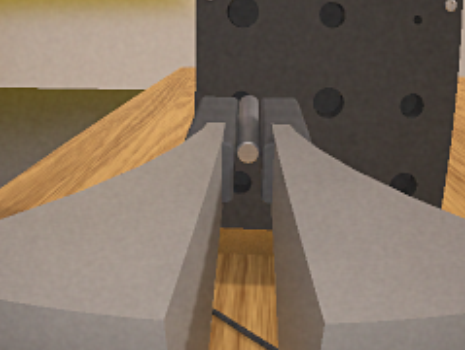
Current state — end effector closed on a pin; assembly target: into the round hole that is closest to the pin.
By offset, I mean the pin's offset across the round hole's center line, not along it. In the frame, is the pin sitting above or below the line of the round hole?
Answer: Above
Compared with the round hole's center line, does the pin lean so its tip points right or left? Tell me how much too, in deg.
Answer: 2° left
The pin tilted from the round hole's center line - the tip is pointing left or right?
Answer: left
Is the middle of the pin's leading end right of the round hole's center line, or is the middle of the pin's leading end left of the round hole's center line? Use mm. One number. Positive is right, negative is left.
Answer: 3.9
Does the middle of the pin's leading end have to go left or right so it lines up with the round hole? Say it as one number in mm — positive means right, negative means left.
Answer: -3.9
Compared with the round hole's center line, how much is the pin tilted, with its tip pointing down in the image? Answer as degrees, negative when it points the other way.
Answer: -11
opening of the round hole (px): (241, 99)
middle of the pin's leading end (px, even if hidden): (249, 103)
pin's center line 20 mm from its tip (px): (248, 128)
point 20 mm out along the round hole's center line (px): (237, 110)
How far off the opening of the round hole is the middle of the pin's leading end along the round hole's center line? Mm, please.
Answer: Unclear from nearly end-on: about 4 to 22 mm. A look from the side would settle it.
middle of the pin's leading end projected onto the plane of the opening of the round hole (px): (251, 95)
